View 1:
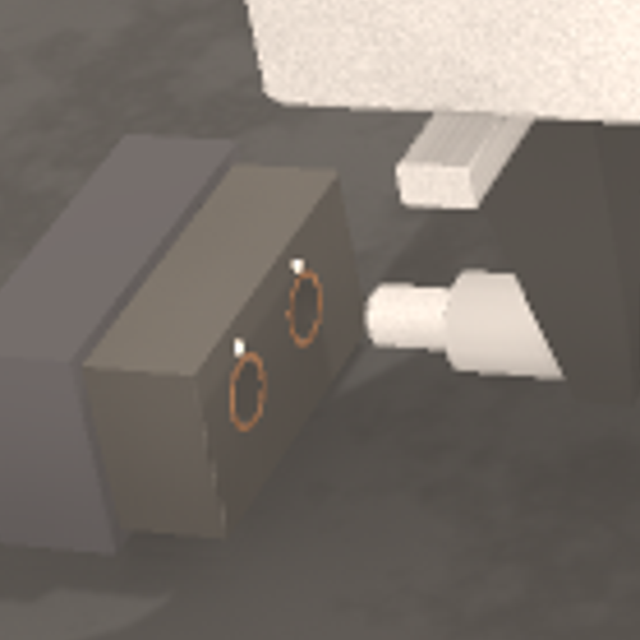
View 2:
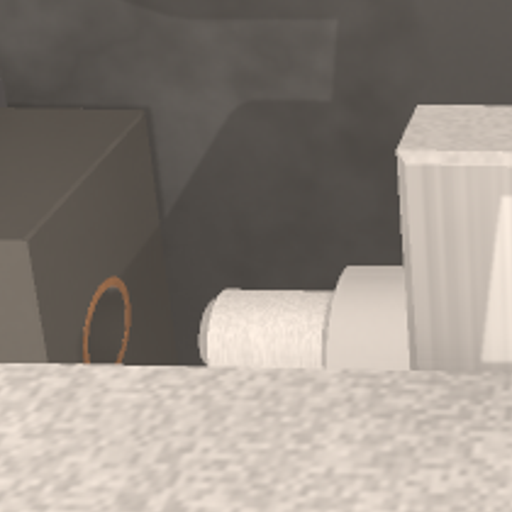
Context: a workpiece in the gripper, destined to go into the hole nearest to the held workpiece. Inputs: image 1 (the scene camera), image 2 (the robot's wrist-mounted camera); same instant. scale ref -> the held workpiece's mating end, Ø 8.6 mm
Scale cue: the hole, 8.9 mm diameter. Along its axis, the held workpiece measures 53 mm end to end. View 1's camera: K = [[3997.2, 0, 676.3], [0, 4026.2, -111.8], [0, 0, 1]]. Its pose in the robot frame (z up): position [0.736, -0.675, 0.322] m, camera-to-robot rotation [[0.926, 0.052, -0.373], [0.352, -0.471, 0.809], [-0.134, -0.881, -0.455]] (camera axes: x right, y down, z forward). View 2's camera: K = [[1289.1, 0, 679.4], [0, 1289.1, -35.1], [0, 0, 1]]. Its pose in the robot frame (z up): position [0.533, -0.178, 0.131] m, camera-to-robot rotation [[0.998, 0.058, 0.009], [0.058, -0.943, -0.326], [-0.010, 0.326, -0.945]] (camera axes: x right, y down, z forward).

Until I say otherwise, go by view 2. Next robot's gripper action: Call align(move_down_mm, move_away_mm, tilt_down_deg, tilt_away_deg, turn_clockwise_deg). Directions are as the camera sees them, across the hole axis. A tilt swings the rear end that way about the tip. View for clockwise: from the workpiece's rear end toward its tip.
align(0.1, -0.1, 0, 0, 0)
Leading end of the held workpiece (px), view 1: (373, 314)
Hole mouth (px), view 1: (305, 308)
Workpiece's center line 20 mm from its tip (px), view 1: (503, 323)
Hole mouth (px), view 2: (107, 330)
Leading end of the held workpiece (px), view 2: (209, 331)
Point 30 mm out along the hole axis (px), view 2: (397, 336)
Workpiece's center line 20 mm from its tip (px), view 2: (403, 335)
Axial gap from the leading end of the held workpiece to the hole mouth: 10.6 mm
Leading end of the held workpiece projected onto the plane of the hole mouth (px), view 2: (107, 329)
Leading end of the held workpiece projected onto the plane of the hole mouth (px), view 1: (305, 309)
